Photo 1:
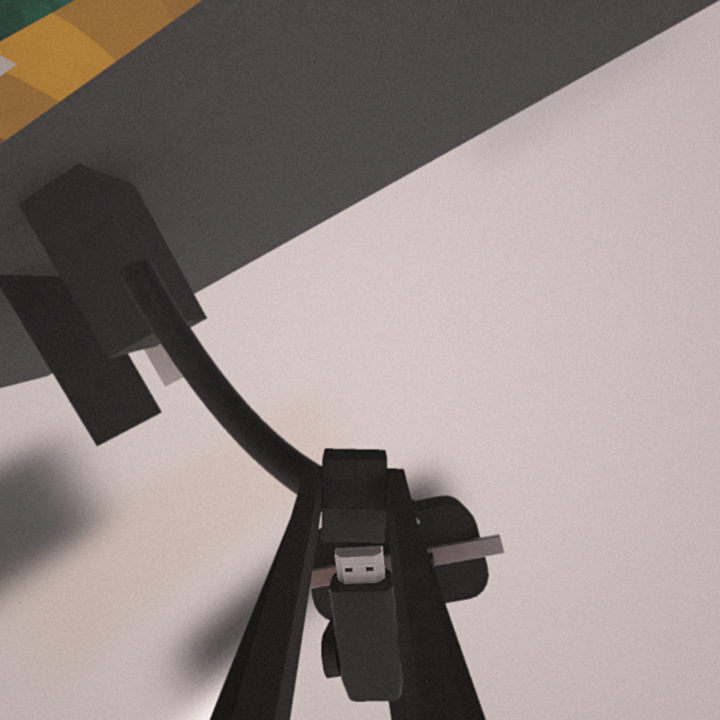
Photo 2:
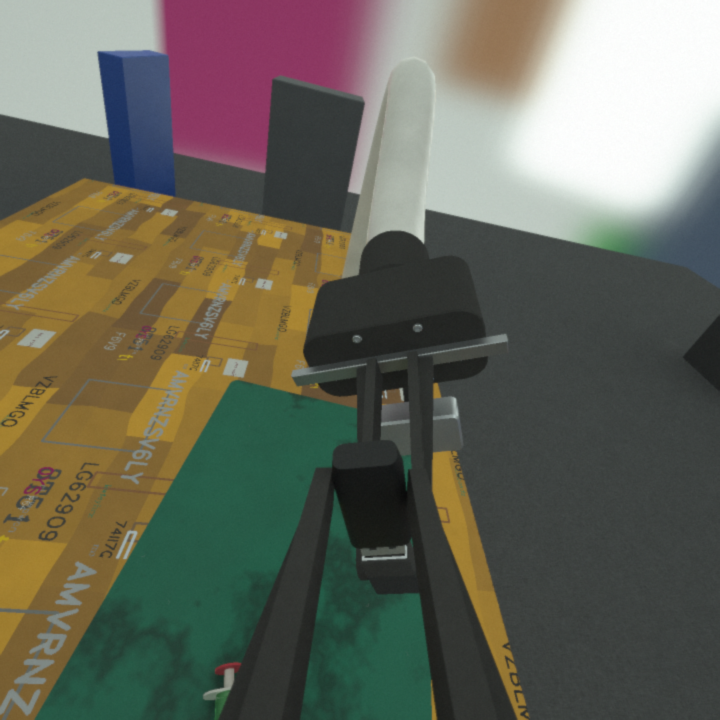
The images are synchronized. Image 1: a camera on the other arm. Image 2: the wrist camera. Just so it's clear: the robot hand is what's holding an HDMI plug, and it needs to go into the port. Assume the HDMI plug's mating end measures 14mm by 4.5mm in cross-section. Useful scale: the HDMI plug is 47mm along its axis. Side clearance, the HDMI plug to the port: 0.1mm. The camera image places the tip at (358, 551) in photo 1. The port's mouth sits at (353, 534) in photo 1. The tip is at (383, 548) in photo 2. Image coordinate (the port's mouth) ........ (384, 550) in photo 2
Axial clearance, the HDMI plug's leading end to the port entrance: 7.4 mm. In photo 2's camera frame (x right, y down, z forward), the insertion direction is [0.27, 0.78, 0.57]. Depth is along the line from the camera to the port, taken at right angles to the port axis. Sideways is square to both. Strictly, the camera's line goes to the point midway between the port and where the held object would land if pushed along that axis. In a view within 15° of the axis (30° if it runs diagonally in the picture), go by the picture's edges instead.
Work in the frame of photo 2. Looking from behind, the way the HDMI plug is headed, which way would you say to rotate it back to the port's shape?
Clockwise.

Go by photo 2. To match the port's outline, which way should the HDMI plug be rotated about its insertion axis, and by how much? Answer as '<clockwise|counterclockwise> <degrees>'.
clockwise 4.8

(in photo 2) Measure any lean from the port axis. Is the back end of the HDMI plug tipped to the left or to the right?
right

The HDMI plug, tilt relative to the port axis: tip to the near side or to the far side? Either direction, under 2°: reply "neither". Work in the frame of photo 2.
Far side

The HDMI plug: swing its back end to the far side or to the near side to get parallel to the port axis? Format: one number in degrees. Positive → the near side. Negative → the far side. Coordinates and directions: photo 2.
-3.2

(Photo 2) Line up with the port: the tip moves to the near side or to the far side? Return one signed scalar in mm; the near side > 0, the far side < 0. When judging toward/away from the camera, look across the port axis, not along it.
-3.7
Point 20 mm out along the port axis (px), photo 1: (351, 597)
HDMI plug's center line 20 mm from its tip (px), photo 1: (365, 611)
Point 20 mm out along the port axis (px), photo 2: (369, 518)
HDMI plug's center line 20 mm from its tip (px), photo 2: (376, 513)
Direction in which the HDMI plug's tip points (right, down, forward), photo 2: [0.14, 0.79, 0.59]
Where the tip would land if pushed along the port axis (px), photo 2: (388, 559)
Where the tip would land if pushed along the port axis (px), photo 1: (358, 527)

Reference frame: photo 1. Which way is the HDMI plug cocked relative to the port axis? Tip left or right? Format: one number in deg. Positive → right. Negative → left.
-7.5

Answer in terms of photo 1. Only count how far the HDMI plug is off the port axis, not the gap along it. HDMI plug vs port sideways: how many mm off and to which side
1.6 mm, right

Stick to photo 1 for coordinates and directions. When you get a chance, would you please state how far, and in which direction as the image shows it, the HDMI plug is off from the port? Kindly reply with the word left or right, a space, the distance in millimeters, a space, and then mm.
right 1.6 mm
